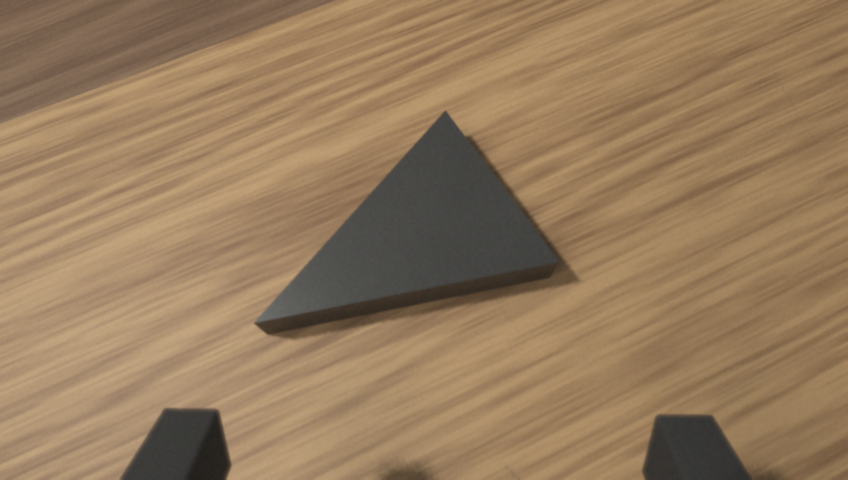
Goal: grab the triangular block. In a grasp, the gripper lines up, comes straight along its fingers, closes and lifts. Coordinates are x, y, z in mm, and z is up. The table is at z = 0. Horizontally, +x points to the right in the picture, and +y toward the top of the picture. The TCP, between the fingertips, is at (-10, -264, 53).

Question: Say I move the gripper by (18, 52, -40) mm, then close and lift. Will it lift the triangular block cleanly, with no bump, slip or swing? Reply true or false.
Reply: false

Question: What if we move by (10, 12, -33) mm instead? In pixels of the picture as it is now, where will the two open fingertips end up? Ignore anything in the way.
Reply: (321, 392) and (637, 395)
